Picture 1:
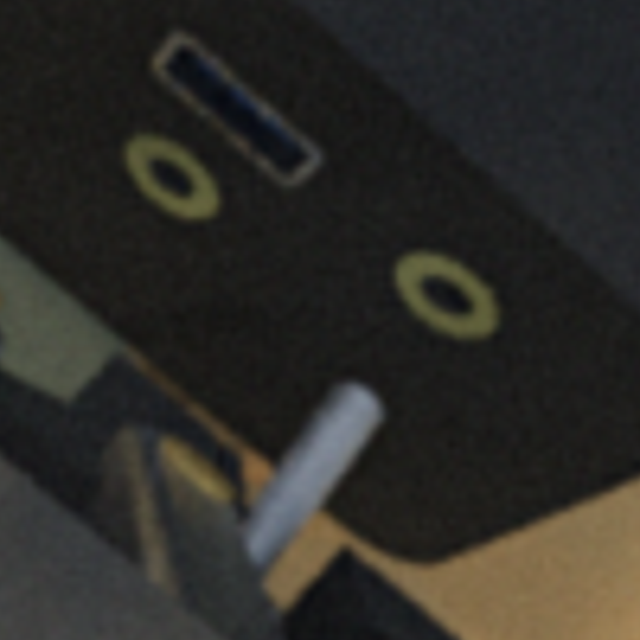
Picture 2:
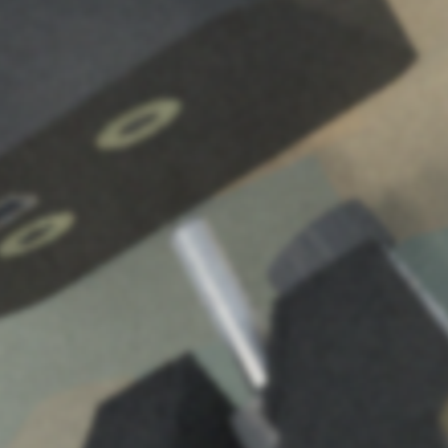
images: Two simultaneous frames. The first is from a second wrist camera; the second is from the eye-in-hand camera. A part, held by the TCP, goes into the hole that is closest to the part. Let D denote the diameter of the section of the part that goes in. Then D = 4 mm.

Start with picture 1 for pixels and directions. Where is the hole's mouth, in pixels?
(446, 296)
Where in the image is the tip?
(362, 396)
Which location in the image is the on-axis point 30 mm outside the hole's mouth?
(228, 605)
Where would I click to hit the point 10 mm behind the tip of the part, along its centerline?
(287, 499)
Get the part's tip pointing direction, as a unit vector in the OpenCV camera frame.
[0.55, -0.75, 0.38]
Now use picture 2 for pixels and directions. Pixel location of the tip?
(185, 223)
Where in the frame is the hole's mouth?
(138, 124)
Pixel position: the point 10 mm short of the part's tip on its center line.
(234, 317)
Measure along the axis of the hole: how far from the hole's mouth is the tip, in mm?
10 mm
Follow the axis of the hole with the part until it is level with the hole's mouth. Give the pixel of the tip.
(136, 128)
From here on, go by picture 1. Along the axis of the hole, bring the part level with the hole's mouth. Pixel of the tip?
(434, 294)
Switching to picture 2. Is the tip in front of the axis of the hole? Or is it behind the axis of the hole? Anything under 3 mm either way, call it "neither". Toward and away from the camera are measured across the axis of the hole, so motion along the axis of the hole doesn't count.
neither
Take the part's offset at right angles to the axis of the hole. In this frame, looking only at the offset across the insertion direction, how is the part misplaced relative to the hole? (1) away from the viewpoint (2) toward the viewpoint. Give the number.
1
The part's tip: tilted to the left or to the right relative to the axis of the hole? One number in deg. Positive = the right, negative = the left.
-1
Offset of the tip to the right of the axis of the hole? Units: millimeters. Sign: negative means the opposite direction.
0
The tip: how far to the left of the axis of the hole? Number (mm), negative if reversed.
0
